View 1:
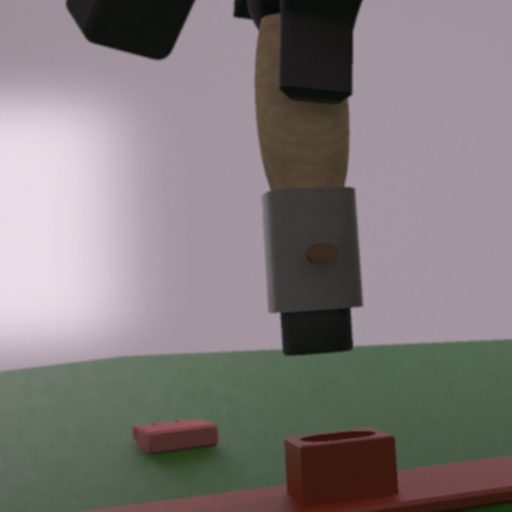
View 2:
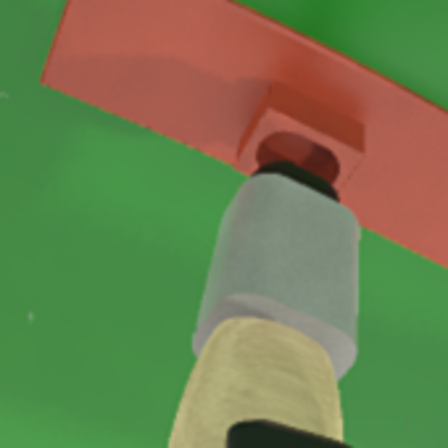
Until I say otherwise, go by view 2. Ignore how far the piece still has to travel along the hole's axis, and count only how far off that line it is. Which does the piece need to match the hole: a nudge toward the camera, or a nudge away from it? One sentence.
It needs a nudge away from the camera.
